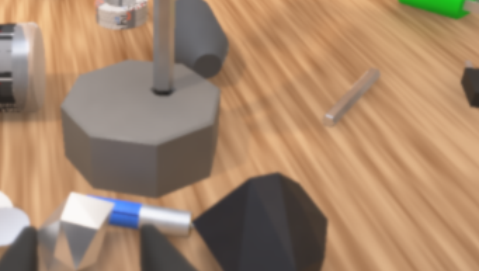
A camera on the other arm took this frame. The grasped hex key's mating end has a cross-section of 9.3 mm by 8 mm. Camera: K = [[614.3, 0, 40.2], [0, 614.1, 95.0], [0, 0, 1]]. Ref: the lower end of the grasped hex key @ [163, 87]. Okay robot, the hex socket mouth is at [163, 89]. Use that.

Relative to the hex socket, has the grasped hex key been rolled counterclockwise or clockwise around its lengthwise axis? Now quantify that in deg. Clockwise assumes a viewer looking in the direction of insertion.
Can't tell exactly from this view: somewhere between 23° clockwise and 9° counterclockwise. I'd look again from closer, or from another side.
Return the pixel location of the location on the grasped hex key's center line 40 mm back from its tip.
[163, 7]
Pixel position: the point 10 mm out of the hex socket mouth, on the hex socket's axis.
[163, 71]
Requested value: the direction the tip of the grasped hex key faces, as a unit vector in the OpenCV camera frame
[0.10, 0.85, 0.51]
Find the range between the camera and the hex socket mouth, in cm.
29.0 cm
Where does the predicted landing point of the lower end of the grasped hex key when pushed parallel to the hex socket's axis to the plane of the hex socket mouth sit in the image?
[163, 89]
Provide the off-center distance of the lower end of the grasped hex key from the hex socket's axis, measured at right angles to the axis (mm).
0.2 mm
